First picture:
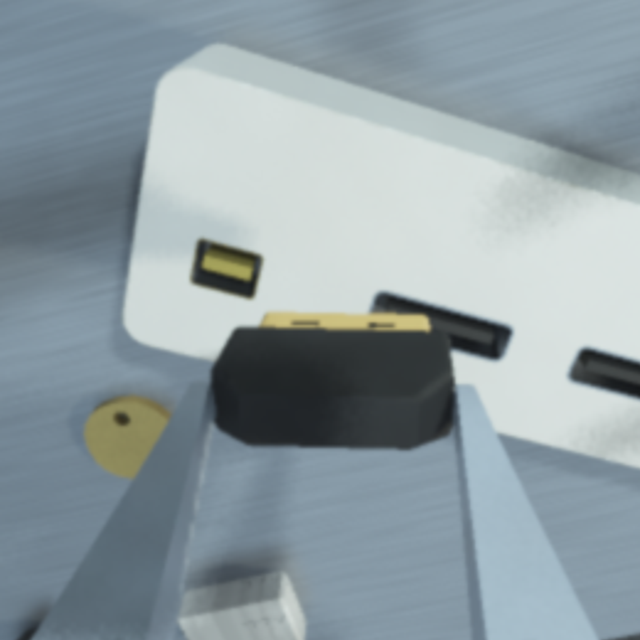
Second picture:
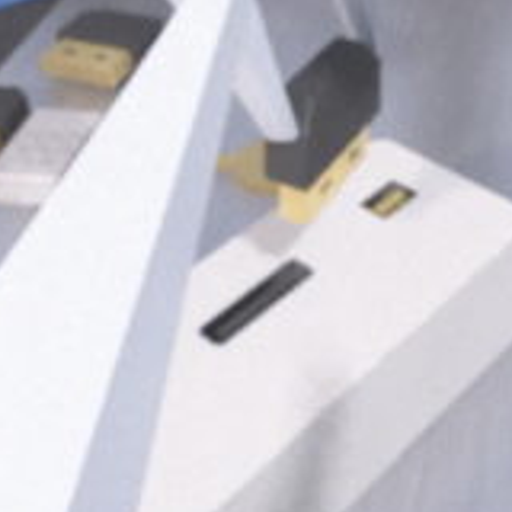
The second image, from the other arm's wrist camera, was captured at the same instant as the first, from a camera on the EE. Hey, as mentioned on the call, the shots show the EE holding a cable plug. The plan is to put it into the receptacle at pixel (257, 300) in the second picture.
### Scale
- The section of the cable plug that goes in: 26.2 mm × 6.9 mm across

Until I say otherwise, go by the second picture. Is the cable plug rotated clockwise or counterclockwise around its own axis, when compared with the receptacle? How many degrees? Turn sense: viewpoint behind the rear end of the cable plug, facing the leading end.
Counterclockwise, 16°
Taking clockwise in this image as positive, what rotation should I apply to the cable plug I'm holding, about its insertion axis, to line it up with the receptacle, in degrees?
+16°
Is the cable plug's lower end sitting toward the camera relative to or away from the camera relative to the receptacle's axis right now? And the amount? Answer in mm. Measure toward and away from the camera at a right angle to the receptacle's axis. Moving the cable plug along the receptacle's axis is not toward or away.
Away, 8.6 mm
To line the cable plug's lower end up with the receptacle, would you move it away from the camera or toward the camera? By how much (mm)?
Toward, 8.6 mm
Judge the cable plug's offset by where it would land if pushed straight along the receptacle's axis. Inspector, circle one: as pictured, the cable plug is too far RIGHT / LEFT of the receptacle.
Right
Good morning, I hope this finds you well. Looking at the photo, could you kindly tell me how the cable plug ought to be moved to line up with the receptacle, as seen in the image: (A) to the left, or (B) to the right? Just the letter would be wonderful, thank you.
A
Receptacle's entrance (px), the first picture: (440, 327)
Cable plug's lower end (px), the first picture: (345, 333)
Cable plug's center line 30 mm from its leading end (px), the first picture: (329, 418)
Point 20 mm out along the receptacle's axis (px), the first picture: (449, 377)
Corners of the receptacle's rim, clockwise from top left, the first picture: (377, 290), (514, 327), (500, 361), (366, 326)
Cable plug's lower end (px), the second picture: (325, 184)
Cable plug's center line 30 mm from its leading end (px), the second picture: (325, 69)
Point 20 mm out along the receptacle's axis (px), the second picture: (246, 230)
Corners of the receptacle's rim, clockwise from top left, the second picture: (195, 331), (292, 257), (316, 272), (219, 348)
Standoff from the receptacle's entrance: 21.2 mm
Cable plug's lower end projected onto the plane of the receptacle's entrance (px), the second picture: (333, 258)
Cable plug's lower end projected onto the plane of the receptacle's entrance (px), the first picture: (349, 283)
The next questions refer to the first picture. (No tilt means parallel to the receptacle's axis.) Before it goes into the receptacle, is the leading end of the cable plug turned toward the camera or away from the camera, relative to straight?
away
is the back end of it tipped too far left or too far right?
left
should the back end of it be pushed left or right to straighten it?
right
